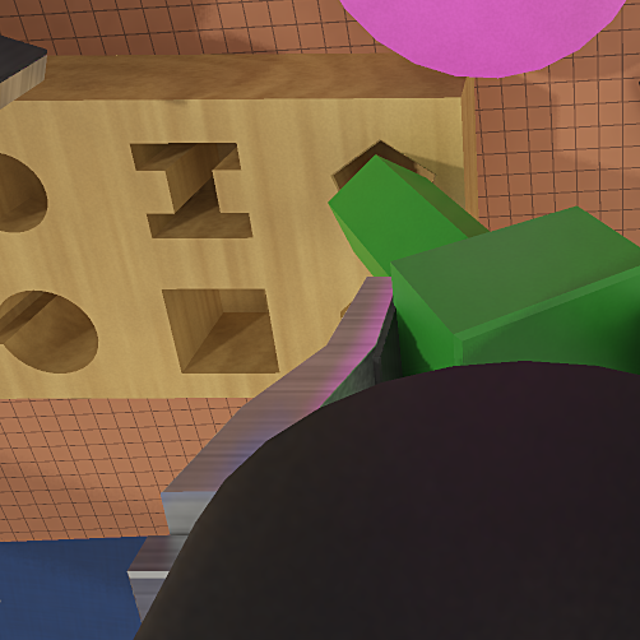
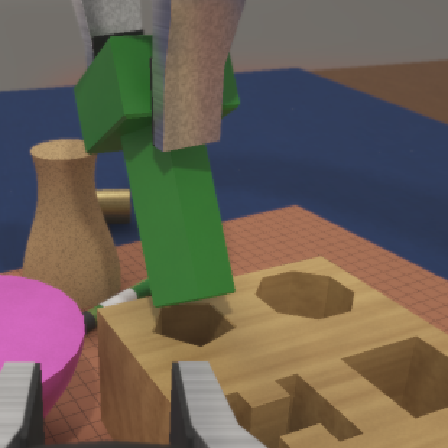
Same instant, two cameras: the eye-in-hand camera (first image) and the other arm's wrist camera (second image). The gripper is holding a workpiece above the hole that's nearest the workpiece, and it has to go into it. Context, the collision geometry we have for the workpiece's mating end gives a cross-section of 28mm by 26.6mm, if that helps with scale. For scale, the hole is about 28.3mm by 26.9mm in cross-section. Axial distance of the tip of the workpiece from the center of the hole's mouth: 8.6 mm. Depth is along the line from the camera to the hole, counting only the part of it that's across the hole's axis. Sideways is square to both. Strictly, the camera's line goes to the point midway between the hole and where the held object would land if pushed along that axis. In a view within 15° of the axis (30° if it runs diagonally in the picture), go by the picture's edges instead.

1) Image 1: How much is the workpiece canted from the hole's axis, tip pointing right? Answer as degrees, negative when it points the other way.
-29.8

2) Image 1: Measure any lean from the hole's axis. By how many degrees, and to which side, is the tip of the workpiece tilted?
29.8° to the left

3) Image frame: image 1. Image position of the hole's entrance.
[384, 190]

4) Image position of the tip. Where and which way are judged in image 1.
[379, 204]

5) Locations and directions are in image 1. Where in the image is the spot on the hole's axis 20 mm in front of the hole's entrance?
[371, 222]

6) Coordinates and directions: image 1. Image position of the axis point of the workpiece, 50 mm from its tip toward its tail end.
[467, 294]

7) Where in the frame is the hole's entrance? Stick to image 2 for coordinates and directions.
[192, 322]

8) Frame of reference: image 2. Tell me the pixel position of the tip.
[193, 300]

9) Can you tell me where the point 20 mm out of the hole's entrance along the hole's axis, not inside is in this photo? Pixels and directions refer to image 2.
[194, 271]

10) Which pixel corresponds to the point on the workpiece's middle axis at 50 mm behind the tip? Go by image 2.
[164, 158]

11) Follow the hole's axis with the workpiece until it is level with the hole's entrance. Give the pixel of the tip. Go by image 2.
[192, 322]

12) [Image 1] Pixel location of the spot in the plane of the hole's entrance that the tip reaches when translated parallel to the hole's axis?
[384, 191]
